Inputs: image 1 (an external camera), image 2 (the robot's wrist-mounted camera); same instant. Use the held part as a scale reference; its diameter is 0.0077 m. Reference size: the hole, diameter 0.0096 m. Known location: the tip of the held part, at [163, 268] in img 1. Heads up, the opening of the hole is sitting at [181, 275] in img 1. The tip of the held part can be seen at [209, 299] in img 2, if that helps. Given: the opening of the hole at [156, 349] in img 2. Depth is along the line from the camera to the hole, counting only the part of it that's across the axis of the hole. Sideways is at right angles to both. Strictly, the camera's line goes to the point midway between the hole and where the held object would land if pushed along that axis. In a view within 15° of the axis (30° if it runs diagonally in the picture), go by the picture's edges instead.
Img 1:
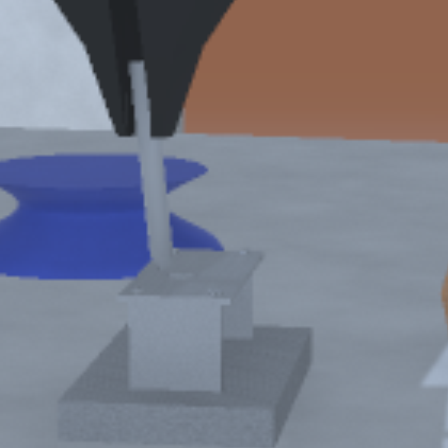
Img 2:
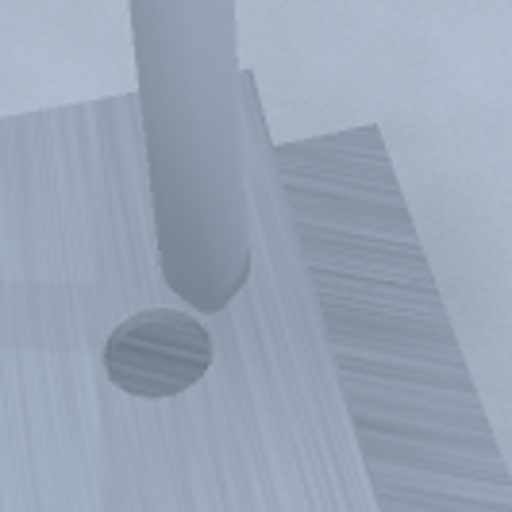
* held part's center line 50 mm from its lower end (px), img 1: [147, 122]
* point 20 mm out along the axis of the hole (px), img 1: [180, 217]
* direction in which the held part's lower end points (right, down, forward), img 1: [0.10, 0.98, 0.15]
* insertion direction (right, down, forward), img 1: [0.00, 0.99, 0.13]
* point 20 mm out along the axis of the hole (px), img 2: [112, 212]
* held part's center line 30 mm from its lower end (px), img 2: [185, 50]
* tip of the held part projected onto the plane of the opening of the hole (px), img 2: [214, 317]
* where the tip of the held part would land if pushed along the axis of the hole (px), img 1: [163, 276]
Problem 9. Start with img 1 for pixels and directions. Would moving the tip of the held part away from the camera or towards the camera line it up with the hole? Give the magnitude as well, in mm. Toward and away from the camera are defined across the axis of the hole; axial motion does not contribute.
away, 1 mm
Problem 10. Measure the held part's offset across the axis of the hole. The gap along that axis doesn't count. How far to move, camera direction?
1 mm away from the camera.
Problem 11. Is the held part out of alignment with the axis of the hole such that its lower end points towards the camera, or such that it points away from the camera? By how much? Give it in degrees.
away, 1°
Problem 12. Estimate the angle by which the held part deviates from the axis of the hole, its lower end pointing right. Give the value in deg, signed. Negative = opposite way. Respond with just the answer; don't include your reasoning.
6
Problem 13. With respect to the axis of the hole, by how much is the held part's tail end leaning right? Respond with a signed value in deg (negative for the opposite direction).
-6
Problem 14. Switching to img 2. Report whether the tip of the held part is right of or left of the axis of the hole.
right
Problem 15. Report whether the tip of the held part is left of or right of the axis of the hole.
right
